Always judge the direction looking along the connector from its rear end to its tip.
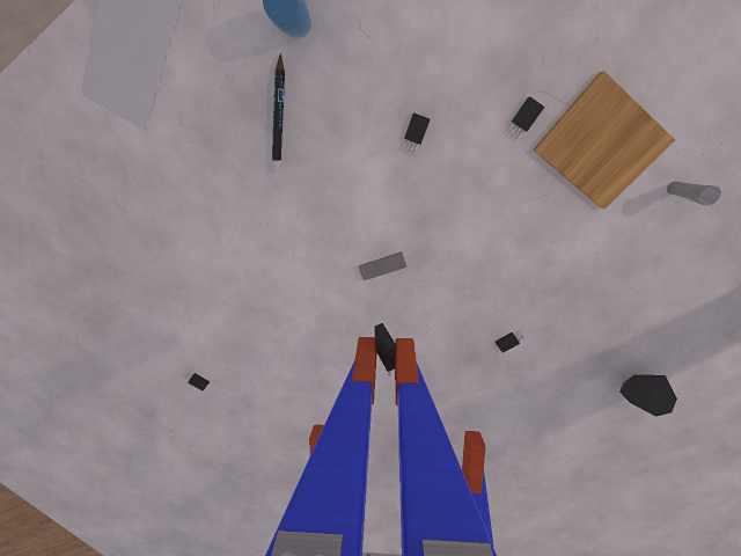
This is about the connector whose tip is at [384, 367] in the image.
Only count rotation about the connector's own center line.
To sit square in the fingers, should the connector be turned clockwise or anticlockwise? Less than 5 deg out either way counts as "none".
clockwise
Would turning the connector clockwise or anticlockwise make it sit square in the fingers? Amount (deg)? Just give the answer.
27 deg clockwise
